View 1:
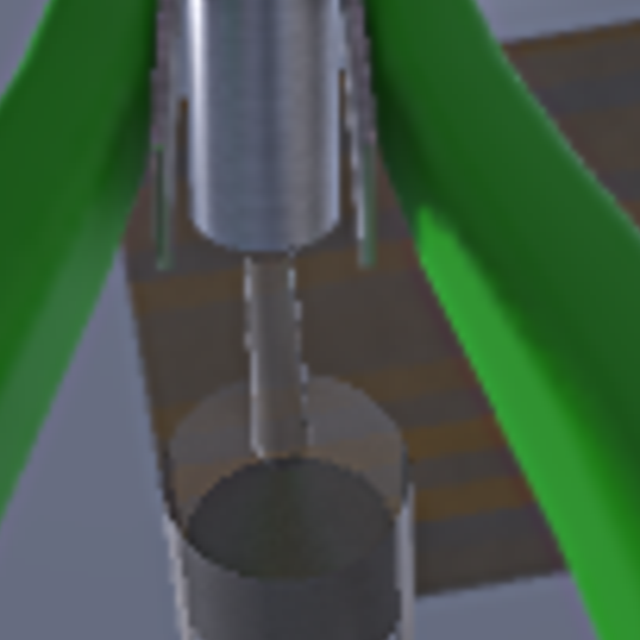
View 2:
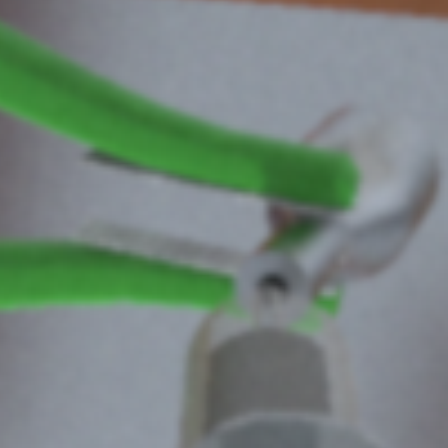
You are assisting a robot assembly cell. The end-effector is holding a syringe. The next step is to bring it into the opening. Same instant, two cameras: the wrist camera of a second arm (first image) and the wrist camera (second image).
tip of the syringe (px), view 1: x=267, y=247
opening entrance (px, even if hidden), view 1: x=265, y=209
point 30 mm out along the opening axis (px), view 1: x=273, y=570
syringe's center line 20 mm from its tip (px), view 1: x=282, y=433
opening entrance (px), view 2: x=272, y=290
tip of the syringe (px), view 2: x=266, y=297
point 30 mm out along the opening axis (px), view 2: x=201, y=376
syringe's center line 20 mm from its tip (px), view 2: x=267, y=355
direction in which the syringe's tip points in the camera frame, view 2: [0.01, -0.42, 0.91]
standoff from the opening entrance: 2.9 mm
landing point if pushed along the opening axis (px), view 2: x=272, y=289
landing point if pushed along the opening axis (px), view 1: x=266, y=209
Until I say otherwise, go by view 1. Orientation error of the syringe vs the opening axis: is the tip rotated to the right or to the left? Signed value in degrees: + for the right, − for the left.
-2.2
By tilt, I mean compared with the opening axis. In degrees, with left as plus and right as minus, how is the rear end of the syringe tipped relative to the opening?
-2.2°
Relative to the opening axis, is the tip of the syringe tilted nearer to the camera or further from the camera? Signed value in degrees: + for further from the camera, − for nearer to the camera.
-15.4
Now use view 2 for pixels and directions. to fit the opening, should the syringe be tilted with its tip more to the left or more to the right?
right
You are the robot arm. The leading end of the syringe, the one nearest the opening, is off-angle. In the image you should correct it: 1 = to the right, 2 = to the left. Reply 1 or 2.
1
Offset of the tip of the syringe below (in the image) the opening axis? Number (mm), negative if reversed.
-0.1
